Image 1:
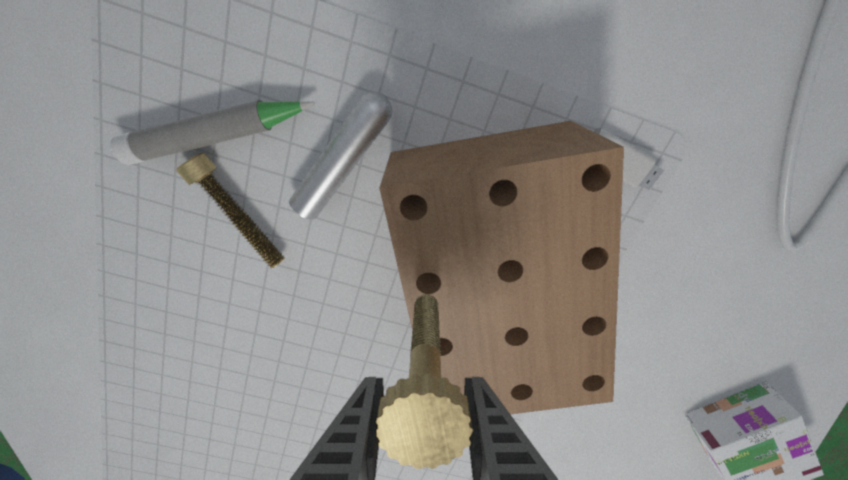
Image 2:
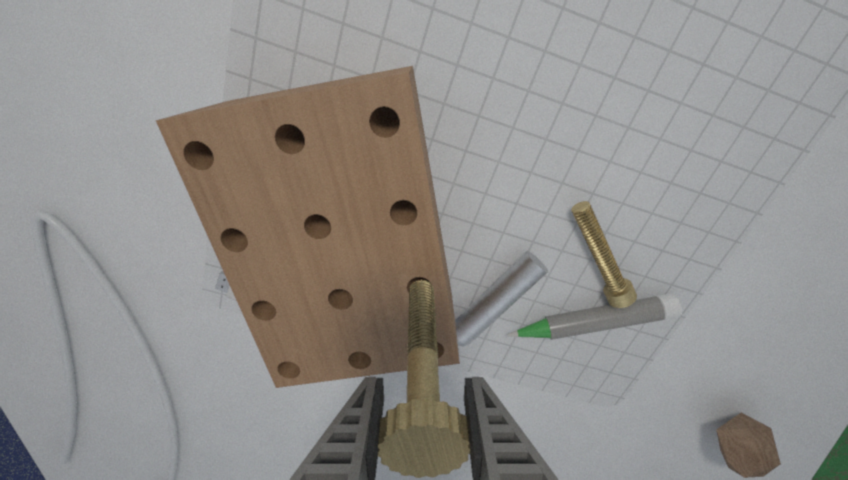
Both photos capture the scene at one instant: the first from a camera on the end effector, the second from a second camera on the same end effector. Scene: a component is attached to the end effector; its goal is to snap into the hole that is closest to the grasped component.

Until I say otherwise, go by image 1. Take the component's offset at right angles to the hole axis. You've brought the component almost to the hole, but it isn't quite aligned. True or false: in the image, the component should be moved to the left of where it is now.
False
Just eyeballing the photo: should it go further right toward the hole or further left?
It should go further right.
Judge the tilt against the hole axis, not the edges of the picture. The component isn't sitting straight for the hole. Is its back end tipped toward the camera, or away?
Toward
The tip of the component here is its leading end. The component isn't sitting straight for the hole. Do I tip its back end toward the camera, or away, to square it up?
Away
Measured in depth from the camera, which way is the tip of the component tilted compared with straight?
Away from the camera
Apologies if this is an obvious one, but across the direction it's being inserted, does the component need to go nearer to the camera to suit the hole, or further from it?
nearer
